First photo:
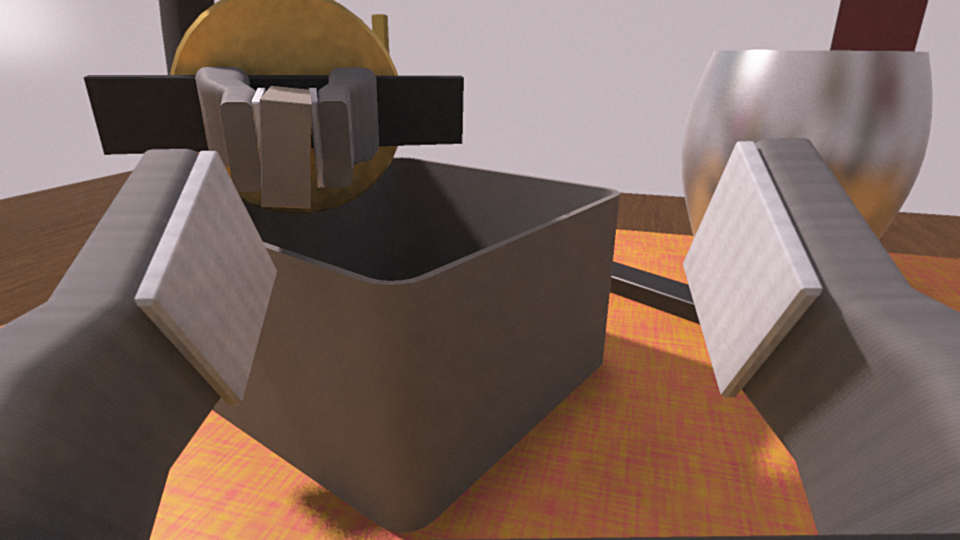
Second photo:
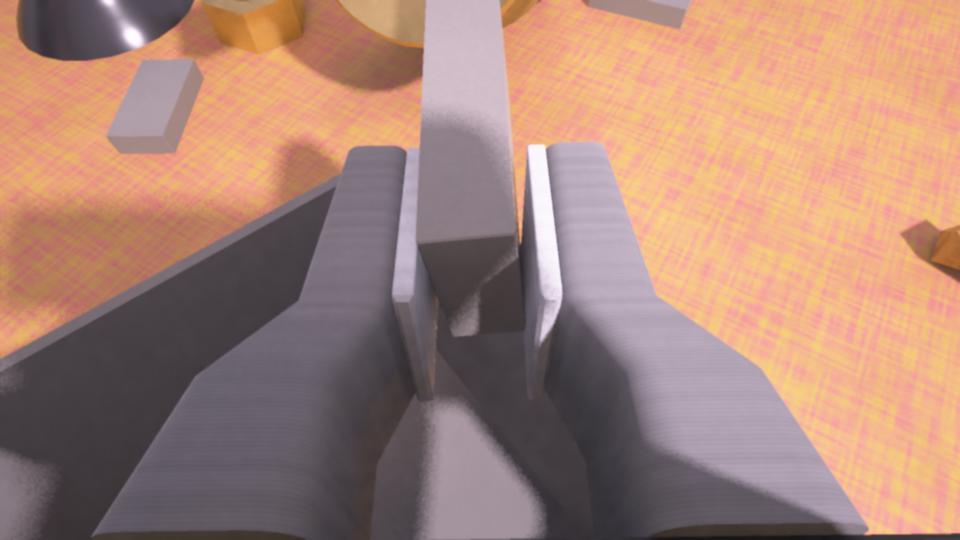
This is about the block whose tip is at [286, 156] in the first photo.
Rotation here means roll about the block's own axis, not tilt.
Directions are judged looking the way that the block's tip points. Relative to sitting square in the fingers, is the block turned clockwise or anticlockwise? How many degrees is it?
Anticlockwise, 6.1°
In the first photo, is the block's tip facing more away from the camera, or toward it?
Toward
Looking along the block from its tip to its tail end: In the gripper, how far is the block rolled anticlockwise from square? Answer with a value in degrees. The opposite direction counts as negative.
-6.1
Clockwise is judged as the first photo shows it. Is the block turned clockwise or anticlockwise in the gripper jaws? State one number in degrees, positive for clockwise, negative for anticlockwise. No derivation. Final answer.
+6.1
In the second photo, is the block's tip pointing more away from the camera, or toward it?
Away
